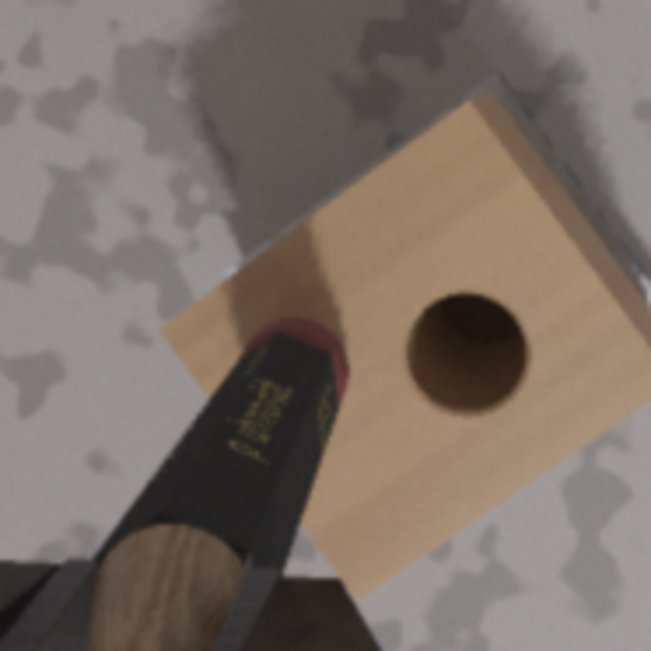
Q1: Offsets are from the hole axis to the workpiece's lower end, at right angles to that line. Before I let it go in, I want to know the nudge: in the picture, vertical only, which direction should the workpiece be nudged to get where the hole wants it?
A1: Up
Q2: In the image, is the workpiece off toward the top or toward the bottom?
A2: Bottom
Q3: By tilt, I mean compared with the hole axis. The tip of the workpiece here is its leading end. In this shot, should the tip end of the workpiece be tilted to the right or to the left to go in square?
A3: It should be tilted to the right.
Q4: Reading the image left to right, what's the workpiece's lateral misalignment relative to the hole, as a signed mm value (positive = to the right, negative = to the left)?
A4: -16 mm
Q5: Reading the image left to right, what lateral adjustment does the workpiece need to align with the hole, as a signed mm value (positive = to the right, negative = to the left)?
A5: +16 mm
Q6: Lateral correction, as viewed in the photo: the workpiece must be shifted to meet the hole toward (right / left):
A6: Right
